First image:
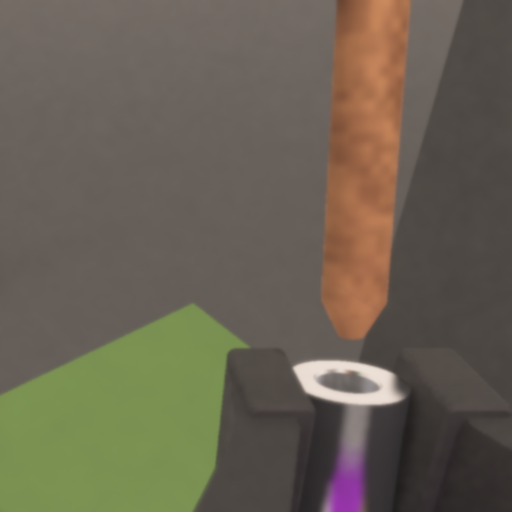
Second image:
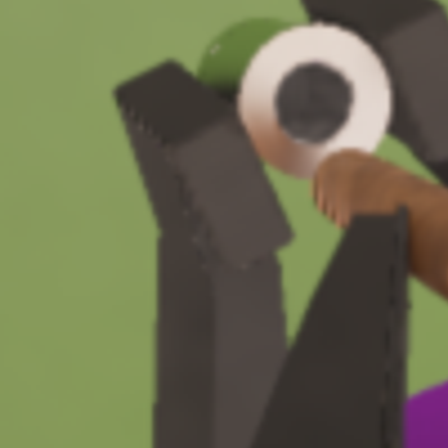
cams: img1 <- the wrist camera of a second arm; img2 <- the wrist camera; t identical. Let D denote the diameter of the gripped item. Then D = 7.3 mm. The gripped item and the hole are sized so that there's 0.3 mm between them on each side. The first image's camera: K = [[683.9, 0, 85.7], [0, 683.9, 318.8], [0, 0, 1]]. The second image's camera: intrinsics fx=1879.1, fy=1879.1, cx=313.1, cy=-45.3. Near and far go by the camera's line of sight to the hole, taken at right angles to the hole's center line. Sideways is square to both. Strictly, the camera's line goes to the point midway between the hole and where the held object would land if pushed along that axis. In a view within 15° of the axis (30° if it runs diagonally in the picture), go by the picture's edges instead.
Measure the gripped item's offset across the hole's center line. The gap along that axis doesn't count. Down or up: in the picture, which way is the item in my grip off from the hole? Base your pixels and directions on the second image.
down
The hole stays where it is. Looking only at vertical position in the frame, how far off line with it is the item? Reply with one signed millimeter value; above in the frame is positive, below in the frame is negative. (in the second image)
-6 mm
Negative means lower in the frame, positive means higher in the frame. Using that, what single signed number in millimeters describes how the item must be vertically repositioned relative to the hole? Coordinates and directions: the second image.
+6 mm
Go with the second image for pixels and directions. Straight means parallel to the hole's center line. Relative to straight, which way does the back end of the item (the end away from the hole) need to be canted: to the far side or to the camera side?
Far side
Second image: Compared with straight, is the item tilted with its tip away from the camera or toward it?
It's tilted with its tip away from the camera.
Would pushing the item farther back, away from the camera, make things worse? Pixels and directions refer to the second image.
Yes
